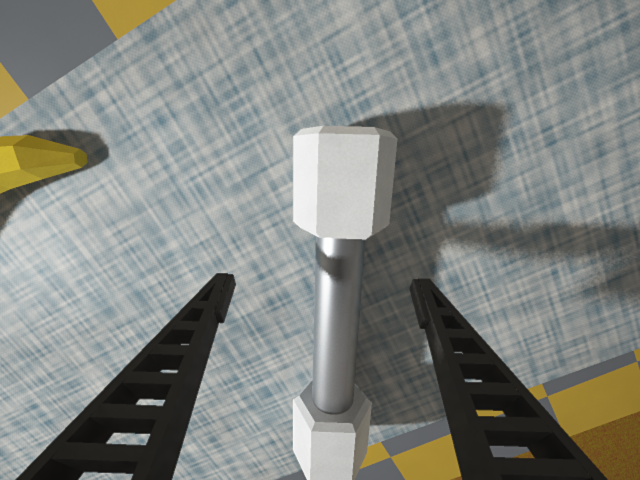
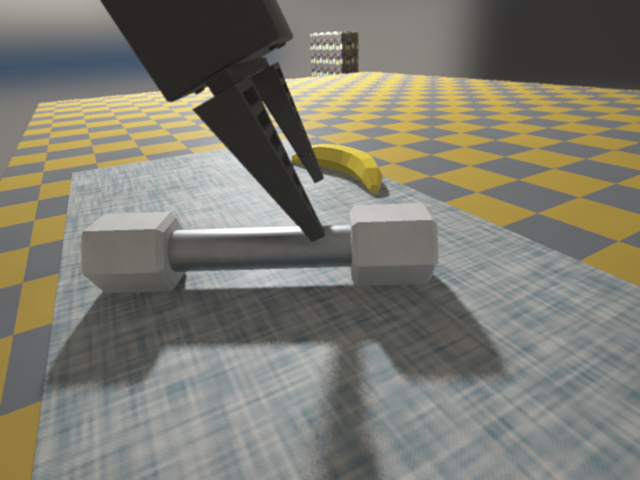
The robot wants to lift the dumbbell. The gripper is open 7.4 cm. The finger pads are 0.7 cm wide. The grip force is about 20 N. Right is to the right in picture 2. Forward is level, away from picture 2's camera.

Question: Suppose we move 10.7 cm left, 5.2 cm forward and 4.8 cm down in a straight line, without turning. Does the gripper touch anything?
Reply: Yes
